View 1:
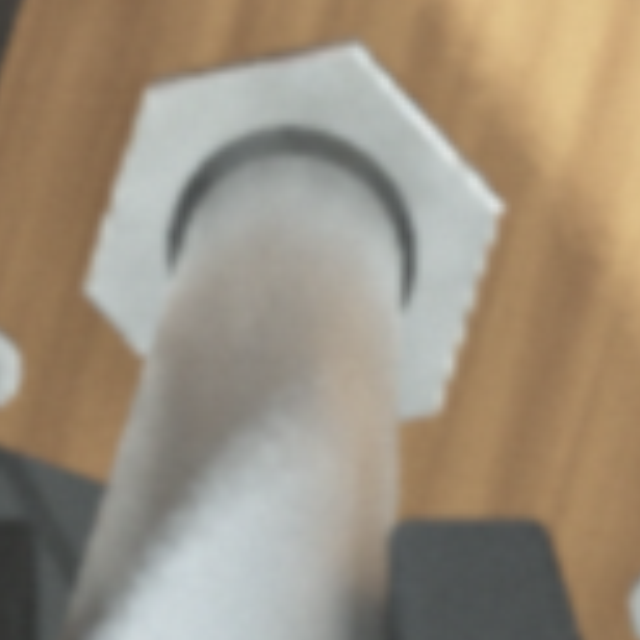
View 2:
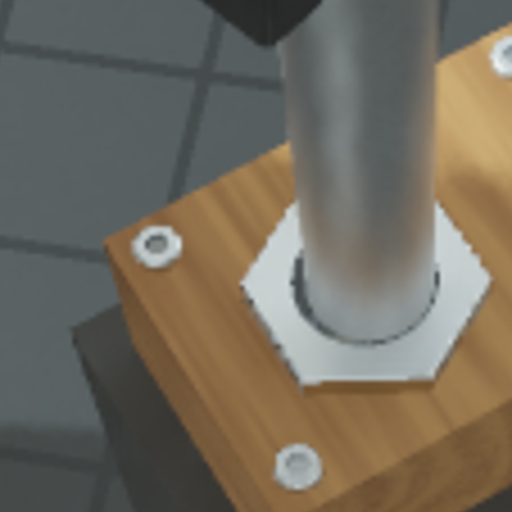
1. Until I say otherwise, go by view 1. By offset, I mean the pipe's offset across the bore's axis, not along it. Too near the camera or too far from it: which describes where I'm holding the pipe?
Too far from it.

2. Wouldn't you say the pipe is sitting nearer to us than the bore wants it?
No

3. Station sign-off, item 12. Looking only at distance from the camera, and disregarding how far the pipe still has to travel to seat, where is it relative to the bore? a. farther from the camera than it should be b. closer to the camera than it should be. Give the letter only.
a
